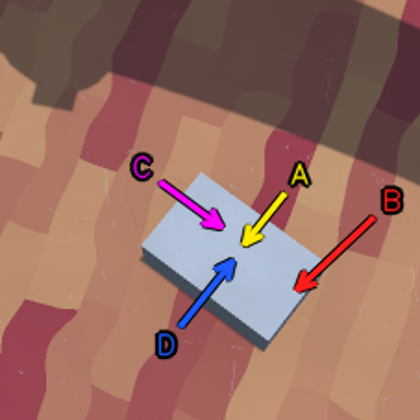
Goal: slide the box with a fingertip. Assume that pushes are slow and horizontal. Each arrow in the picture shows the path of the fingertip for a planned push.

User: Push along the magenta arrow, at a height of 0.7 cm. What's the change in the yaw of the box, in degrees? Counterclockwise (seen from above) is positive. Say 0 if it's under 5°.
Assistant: -8
